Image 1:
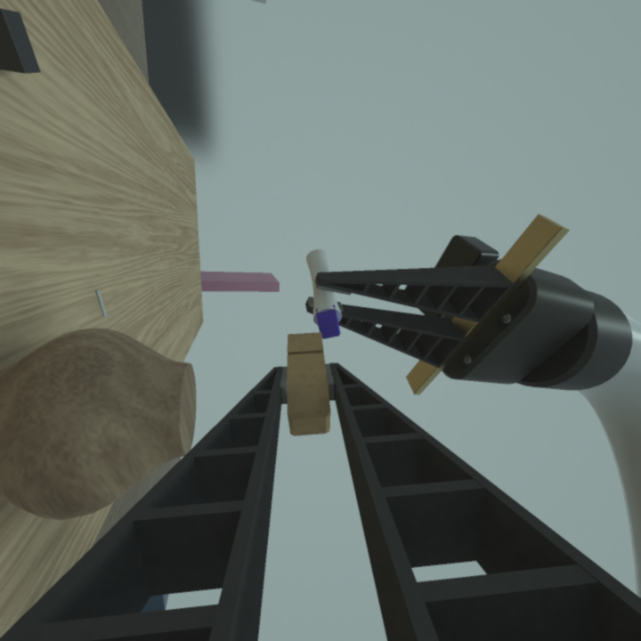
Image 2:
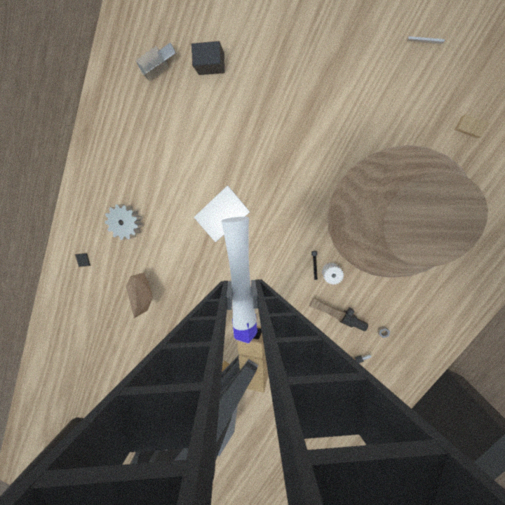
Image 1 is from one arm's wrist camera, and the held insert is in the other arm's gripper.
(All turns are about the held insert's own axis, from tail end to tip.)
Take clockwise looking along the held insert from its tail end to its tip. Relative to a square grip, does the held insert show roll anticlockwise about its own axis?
no
